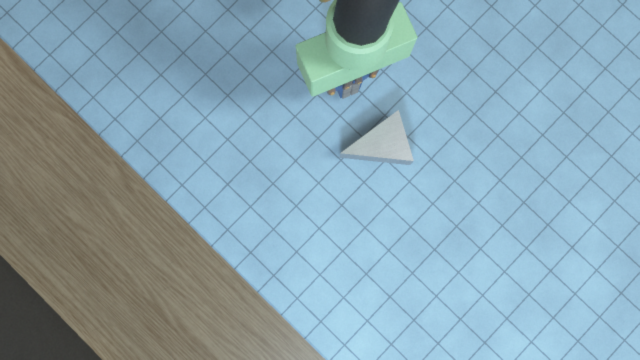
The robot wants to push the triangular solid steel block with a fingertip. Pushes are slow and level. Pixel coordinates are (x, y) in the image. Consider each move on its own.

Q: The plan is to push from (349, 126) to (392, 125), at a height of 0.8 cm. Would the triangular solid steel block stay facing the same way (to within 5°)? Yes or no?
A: No

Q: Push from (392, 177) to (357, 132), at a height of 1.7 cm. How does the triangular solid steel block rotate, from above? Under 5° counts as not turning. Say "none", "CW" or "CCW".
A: CW

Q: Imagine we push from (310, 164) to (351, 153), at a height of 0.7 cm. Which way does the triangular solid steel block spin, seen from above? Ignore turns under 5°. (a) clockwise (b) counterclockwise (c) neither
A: c
